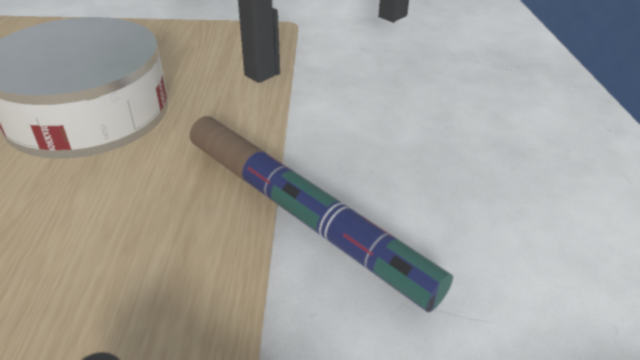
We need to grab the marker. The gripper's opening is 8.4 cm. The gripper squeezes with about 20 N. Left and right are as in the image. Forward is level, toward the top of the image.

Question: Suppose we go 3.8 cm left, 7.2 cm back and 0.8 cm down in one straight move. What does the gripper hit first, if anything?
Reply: Nothing
